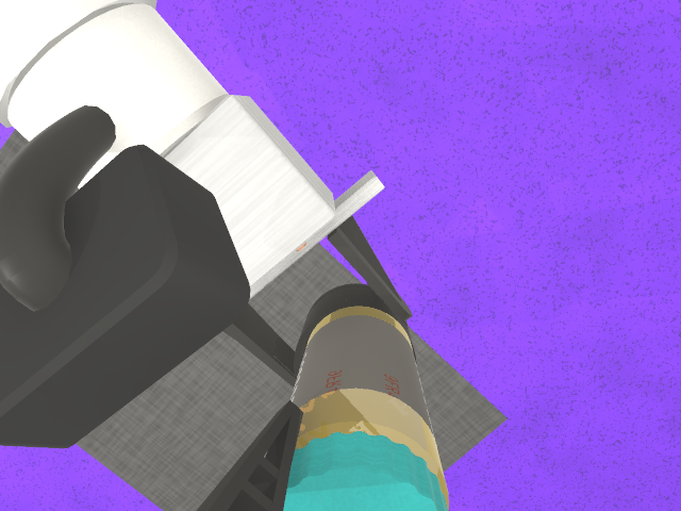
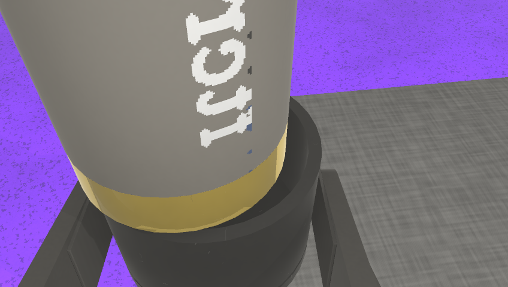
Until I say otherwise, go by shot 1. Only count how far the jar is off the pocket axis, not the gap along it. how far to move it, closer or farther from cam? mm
farther, 5 mm

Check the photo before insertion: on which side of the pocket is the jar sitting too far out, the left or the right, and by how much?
The right, 2 mm

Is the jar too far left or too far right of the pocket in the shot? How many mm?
Right, 2 mm
